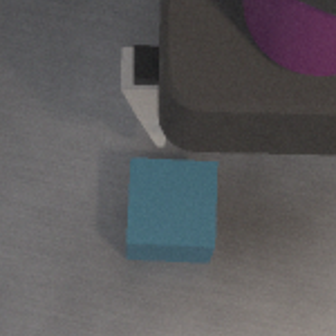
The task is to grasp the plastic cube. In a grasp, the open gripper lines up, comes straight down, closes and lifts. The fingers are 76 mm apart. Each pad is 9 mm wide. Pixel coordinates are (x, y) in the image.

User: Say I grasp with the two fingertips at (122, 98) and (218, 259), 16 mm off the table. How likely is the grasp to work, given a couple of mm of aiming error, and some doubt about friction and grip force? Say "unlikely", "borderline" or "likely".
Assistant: likely
